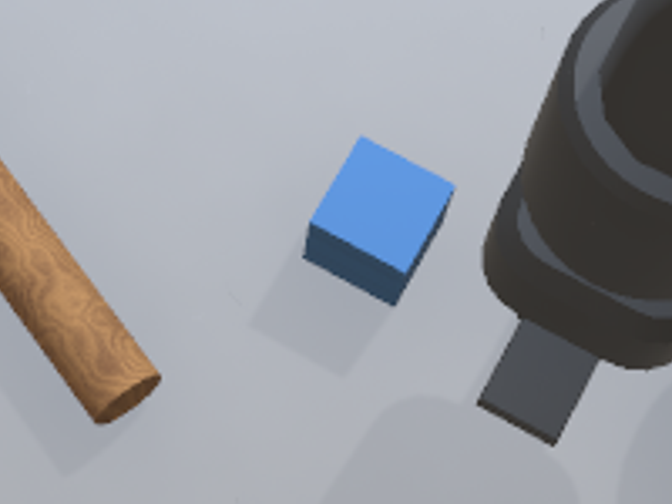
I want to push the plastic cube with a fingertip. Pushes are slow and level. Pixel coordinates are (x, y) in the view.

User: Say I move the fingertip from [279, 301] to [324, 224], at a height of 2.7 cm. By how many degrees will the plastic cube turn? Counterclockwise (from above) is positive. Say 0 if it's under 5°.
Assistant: -23
